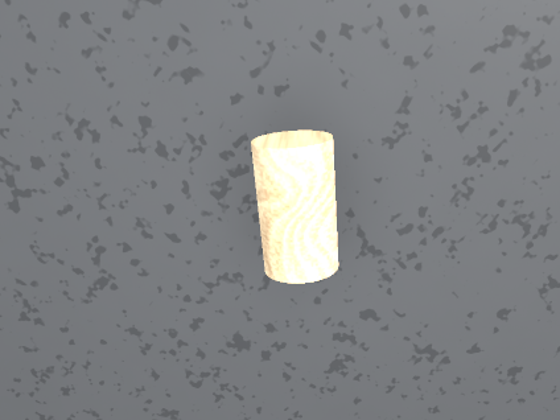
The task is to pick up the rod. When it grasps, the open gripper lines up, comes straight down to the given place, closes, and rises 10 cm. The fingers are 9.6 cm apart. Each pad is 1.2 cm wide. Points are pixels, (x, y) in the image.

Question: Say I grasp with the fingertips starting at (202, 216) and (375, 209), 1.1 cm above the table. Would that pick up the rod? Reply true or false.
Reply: true
